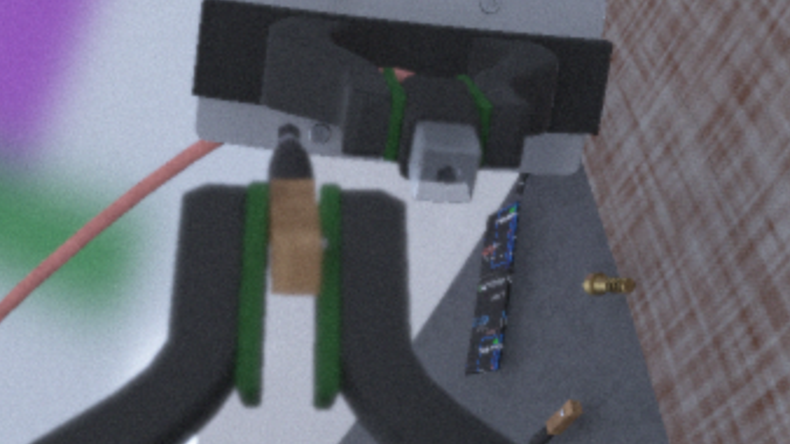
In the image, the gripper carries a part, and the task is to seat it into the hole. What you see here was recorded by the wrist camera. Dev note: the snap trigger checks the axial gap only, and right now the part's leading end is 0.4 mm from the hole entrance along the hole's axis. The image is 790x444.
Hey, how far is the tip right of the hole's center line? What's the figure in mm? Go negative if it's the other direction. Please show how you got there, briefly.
Tip at x=288, y=133, hole at x=447, y=176
Gap along the axis ≈ 0.4 mm
Pushed straight in, it lands at x=288, y=132
Its miss has a component of 155.7 px left
Scale that way ≈ 6.96 px/mm
Offset = 155.7 / 6.96 = 22.4 mm
=> -22.4

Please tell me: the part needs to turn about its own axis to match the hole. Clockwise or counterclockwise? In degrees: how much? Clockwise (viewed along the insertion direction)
5 degrees clockwise

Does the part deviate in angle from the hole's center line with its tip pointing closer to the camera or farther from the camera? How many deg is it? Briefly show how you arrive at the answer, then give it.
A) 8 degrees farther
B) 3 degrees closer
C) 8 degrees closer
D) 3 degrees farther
If it were straight, the part would be seen about 28° from end-on
It's seen about 20° from end-on
Its rear end leans 28 - 20 = 8° closer to the camera, so its tip points farther from the camera
=> A

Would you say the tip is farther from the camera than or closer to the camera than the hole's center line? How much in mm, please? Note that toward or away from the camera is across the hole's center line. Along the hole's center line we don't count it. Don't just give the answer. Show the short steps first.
Tip at x=288, y=133, hole at x=447, y=176
Gap along the axis ≈ 0.4 mm
Pushed straight in, it lands at x=288, y=132
Its miss has a component of 56.8 px closer to the camera
Scale that way ≈ 5.94 px/mm
Offset = 56.8 / 5.94 = 9.6 mm
=> 9.6 mm closer

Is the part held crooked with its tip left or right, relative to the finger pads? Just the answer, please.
left

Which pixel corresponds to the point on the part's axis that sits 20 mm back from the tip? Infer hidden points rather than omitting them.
x=291, y=189

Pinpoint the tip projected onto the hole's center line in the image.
x=447, y=178

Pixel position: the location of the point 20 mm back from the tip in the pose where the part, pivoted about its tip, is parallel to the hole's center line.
x=278, y=208
